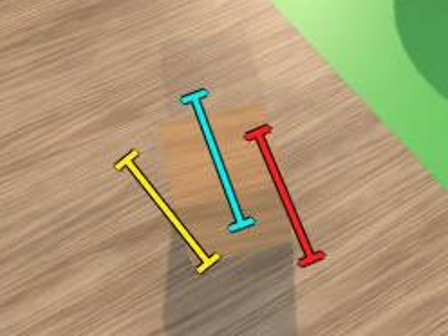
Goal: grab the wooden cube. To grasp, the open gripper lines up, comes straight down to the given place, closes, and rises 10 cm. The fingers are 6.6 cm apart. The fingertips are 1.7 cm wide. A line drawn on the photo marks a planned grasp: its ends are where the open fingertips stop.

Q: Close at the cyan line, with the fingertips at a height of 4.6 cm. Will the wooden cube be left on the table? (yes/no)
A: yes
